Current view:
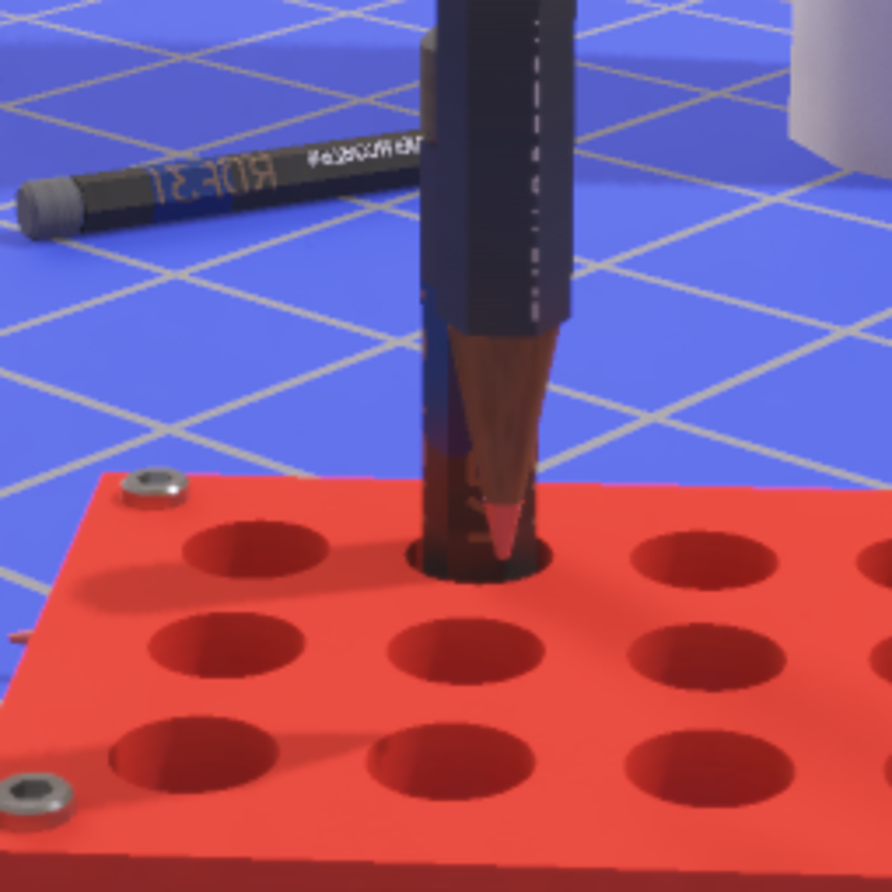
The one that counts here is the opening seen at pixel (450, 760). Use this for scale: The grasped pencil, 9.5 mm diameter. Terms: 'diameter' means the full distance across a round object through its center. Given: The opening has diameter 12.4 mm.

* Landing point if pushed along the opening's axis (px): x=502, y=720
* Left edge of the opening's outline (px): x=364, y=760
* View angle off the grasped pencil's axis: 66°
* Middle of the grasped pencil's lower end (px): x=502, y=556
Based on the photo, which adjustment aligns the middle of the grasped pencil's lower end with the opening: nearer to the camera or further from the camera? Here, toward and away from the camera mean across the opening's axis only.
Nearer
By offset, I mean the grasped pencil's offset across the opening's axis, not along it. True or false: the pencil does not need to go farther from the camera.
True
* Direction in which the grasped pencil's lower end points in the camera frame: [0.00, 0.93, 0.37]
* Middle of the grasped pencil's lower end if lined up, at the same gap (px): x=450, y=592
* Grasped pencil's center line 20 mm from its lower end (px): x=504, y=294
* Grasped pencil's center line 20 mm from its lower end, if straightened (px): x=504, y=294
